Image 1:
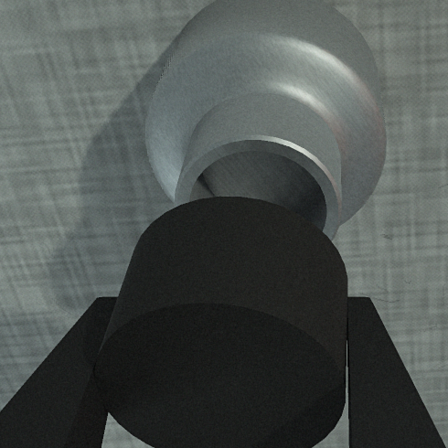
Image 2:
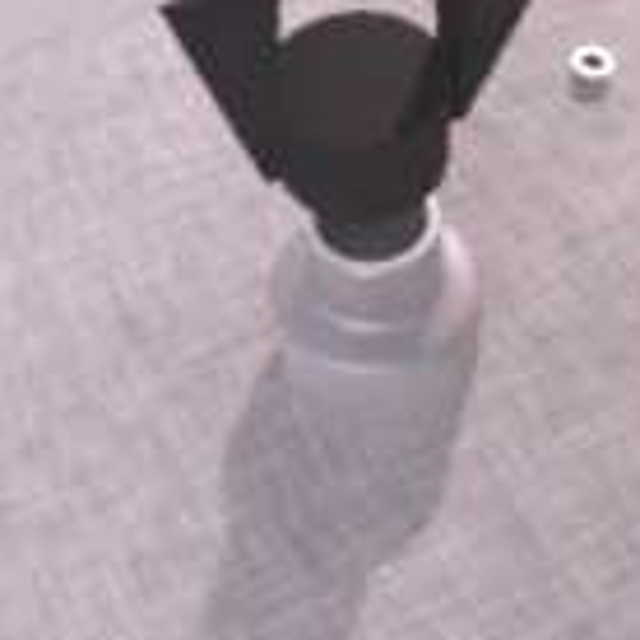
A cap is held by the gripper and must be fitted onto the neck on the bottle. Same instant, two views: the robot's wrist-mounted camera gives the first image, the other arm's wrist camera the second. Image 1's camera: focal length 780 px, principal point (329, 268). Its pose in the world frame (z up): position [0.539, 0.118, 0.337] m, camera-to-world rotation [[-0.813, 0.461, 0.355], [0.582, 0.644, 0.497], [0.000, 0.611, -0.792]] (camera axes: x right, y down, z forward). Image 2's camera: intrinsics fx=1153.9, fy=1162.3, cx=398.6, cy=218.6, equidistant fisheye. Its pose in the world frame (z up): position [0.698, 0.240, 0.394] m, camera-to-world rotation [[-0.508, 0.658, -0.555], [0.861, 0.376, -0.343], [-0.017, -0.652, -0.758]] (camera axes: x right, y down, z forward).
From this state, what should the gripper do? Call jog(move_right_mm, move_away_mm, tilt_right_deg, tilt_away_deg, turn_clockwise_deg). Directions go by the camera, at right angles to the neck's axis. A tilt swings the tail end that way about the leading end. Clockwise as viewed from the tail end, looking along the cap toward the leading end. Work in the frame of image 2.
jog(1.0, 0.8, 0, 4, 0)
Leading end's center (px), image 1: (240, 282)
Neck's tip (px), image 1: (258, 211)
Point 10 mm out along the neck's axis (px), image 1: (253, 250)
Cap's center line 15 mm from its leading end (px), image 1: (225, 366)
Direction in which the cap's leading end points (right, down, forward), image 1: [0.03, -0.66, 0.75]
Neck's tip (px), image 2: (371, 216)
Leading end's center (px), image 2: (362, 154)
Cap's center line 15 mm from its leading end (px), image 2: (358, 93)
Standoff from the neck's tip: 16.8 mm
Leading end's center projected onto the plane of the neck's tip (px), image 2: (366, 220)
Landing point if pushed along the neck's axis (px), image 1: (250, 213)
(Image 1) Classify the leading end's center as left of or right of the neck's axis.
Left
